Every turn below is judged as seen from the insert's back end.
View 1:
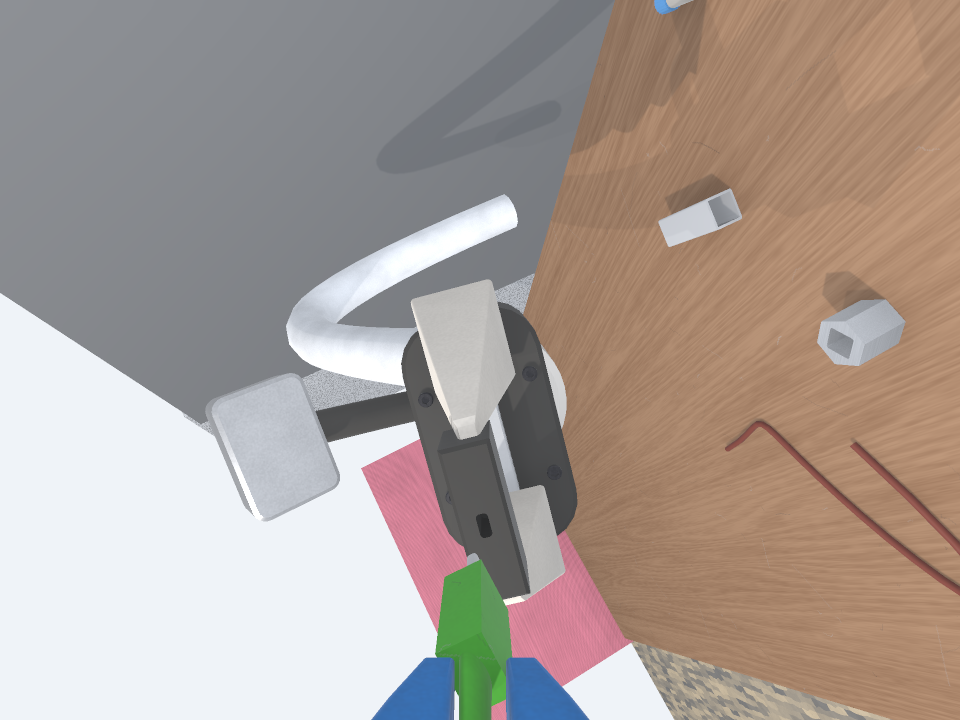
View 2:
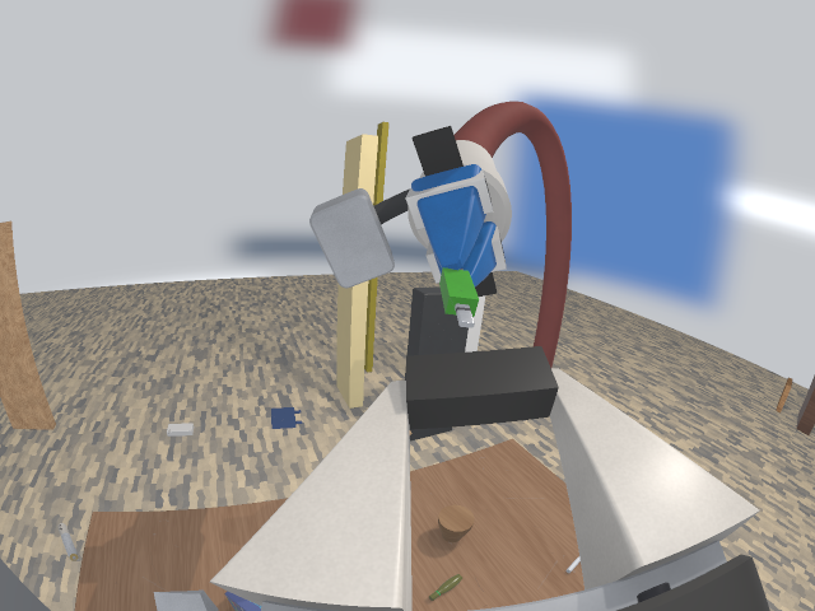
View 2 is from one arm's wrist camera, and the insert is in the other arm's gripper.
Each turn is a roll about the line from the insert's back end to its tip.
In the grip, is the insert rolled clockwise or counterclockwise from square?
counterclockwise
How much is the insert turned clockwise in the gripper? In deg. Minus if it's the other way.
-27
